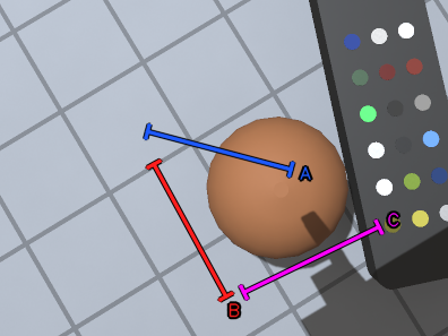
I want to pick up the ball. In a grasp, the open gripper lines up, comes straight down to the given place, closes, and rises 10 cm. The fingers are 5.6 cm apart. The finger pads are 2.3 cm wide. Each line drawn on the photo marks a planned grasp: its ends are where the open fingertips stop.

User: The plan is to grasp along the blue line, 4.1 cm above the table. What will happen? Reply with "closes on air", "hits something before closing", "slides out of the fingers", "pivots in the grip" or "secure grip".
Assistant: hits something before closing
